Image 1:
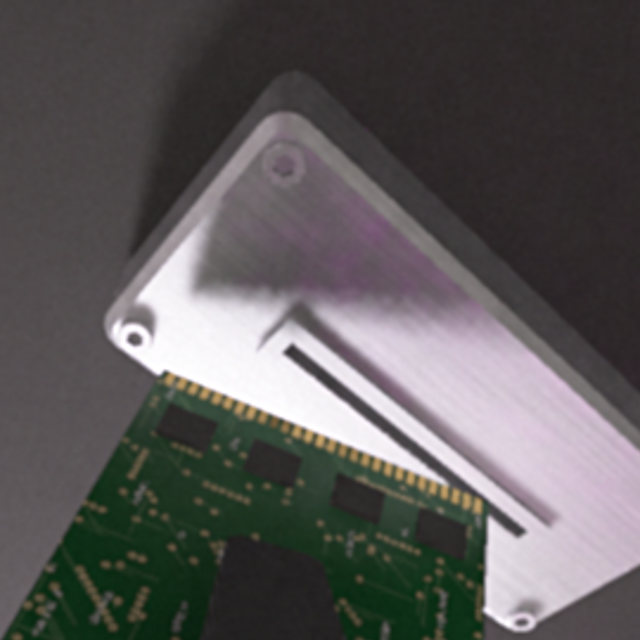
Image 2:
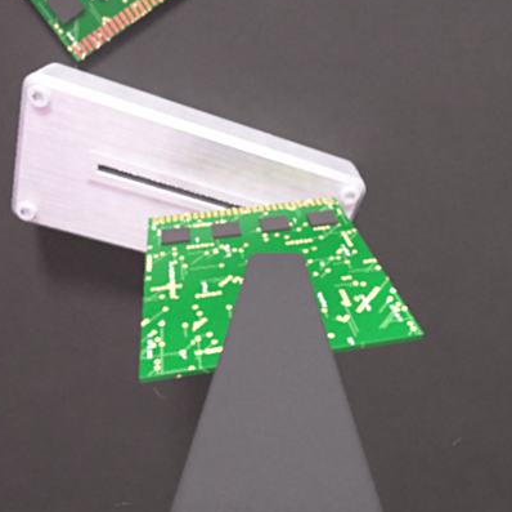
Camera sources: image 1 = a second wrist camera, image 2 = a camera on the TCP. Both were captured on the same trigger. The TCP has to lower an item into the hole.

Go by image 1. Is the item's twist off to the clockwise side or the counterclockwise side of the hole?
counterclockwise

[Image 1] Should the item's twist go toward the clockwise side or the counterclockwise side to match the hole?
clockwise

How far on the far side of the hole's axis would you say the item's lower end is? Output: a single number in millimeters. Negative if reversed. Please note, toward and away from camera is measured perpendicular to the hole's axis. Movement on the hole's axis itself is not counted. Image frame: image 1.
-8.1

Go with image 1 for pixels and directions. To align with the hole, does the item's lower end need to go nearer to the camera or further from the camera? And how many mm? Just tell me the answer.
Further, 8.1 mm

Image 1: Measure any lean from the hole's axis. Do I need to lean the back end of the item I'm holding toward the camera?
No.

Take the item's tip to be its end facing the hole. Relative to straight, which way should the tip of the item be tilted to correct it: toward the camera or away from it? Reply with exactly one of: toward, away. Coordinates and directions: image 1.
toward

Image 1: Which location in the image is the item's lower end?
(326, 439)

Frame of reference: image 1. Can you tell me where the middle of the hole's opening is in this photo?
(413, 448)

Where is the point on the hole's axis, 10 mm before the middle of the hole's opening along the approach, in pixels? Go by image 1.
(414, 485)

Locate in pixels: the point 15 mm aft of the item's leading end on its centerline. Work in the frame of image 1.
(311, 492)

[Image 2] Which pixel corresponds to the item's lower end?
(244, 209)

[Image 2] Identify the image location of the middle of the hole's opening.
(191, 195)

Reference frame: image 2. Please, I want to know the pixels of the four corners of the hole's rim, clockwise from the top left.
(98, 163), (279, 217), (276, 224), (96, 171)

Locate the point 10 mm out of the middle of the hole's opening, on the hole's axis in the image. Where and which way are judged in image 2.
(188, 208)

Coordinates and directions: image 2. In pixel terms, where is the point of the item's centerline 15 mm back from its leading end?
(250, 233)

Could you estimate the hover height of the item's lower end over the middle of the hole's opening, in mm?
8.1 mm

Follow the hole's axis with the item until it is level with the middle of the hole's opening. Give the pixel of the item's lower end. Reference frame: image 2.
(244, 198)

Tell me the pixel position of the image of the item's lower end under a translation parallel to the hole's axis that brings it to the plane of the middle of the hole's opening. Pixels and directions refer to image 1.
(329, 409)
